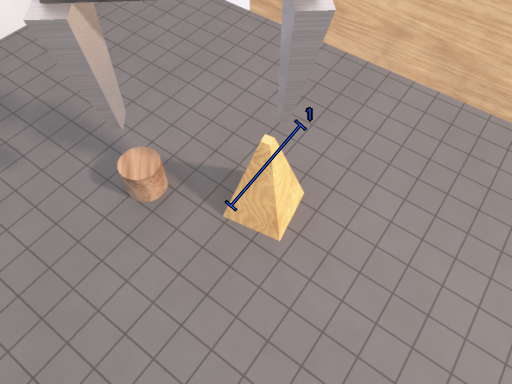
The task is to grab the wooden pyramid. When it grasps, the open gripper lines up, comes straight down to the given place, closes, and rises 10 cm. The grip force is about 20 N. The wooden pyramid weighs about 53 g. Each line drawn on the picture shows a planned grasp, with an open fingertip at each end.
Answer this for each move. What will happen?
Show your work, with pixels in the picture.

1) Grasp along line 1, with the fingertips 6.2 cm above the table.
Open fingertips: (231, 205) and (300, 125)
Way in: clear.
The fingers overlap it by 2.2 cm from their tips.
Width at the pads: 2.0 cm
Once gripped, the pads press on it about 15° from head-on.
Weight: about 53 g
Center of mass: (265, 188), 0.2 cm horizontally from the middle of where it's gripped
The pads can hold that.
Answer: It's held firmly, and lifts cleanly.
